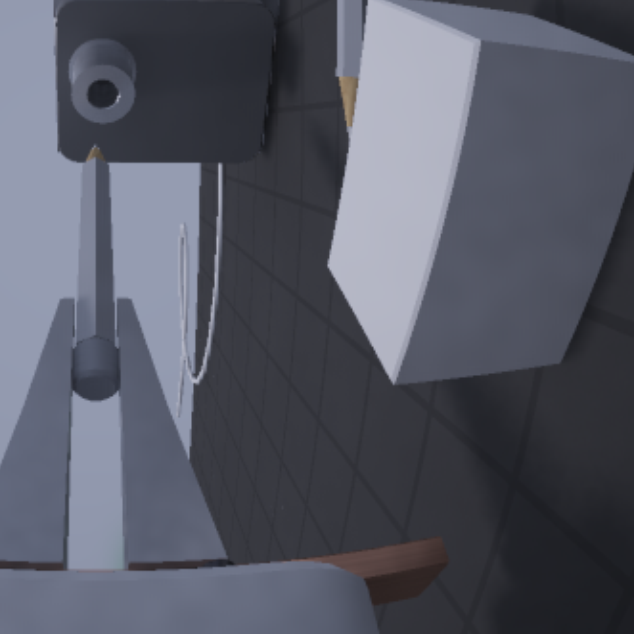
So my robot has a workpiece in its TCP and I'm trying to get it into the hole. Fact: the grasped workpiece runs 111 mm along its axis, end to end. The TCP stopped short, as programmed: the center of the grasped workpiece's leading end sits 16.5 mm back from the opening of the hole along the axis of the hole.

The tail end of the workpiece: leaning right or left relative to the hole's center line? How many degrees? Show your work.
Leading end at (95, 145)
50 mm back along its center line: (95, 225)
If it were straight, that would be at (95, 225)
The difference has a component of 0.0 px left
At about 3.52 px/mm, that's 0.0 / 3.52 = 0.0 mm
Its tail end leans asin(0.0 / 50) = 0° that way
Final answer: 0°
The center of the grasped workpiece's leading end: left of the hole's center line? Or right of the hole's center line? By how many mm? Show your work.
Leading end at (95, 145), hole at (103, 94)
Gap along the axis ≈ 16.5 mm
Pushed straight in, it lands at (95, 125)
Its miss has a component of 7.8 px left
Scale that way ≈ 2.7 px/mm
Offset = 7.8 / 2.7 = 2.9 mm
Final answer: 2.9 mm left
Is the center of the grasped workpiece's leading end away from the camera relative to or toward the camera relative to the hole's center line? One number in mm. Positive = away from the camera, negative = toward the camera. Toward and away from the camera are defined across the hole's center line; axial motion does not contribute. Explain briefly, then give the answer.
Leading end at (95, 145), hole at (103, 94)
Gap along the axis ≈ 16.5 mm
Pushed straight in, it lands at (95, 125)
Its miss has a component of 31.2 px away from the camera
Scale that way ≈ 2.47 px/mm
Offset = 31.2 / 2.47 = 12.6 mm
Final answer: +12.6
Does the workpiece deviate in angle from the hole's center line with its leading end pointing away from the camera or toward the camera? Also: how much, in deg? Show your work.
If it were straight, the workpiece would be seen about 27° from end-on
It's seen about 27° from end-on
Its tail end leans 27 - 27 = 0°
Final answer: 0°
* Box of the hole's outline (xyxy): [87, 80, 118, 108]
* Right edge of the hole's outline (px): (118, 94)
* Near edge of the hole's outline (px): (102, 80)
